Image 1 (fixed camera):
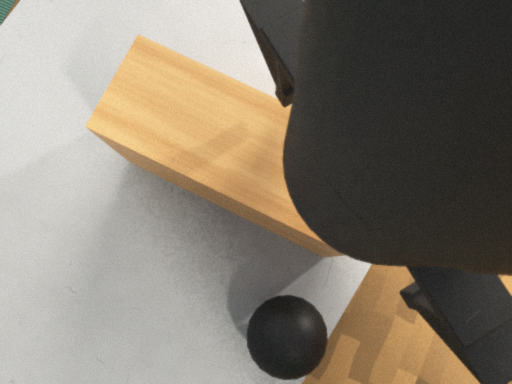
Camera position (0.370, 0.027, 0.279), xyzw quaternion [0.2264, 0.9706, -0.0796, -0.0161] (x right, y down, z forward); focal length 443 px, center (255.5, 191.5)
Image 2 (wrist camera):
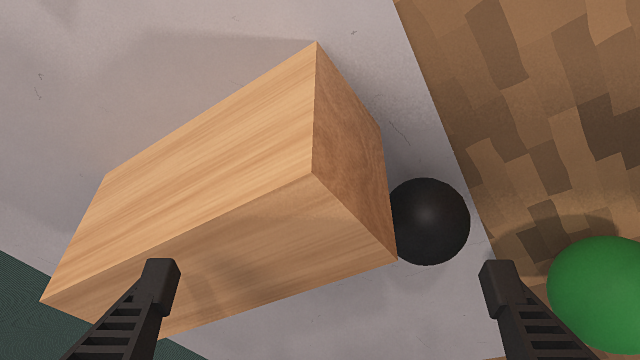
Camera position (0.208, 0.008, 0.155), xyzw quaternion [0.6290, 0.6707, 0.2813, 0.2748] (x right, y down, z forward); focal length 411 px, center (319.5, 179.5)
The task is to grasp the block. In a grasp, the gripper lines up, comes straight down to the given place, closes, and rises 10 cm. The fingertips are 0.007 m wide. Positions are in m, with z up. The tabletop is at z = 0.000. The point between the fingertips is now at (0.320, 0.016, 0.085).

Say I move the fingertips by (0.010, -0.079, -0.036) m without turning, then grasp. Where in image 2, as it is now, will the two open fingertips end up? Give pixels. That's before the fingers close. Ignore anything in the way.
(1, 190) and (245, 190)

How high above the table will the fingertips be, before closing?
0.049 m

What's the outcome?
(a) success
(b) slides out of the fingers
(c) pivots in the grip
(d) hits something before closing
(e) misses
d

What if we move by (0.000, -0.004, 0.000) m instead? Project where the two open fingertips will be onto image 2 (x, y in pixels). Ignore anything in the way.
(165, 265) and (467, 266)

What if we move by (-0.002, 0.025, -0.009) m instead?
(259, 241) and (550, 242)

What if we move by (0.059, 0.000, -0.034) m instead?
(220, 269) and (419, 270)

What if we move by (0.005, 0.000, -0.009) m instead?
(187, 250) and (469, 251)
